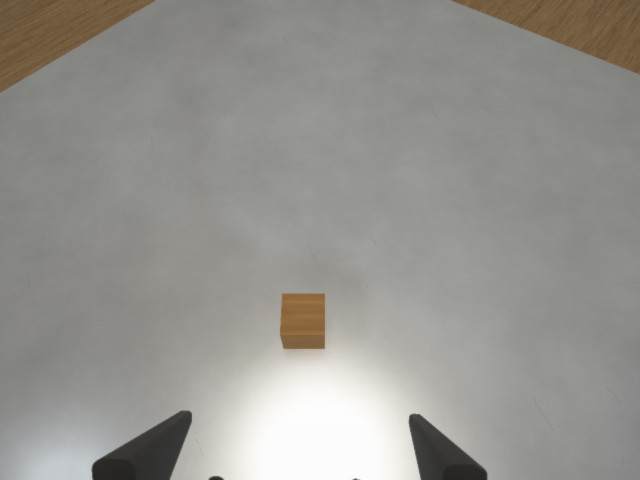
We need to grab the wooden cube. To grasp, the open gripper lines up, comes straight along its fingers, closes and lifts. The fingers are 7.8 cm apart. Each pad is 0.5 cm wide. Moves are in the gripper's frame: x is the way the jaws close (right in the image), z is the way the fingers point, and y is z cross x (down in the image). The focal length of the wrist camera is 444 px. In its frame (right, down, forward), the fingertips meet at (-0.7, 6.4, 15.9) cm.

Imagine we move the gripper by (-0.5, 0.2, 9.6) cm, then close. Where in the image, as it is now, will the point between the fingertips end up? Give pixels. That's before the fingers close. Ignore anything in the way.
(302, 330)

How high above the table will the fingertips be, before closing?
1.1 cm

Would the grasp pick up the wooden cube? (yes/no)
yes

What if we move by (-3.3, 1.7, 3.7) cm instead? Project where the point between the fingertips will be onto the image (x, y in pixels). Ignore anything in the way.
(232, 407)

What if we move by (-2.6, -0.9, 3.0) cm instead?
(243, 358)

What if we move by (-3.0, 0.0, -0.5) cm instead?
(213, 424)

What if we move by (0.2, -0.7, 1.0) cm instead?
(307, 388)

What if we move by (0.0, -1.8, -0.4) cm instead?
(298, 377)
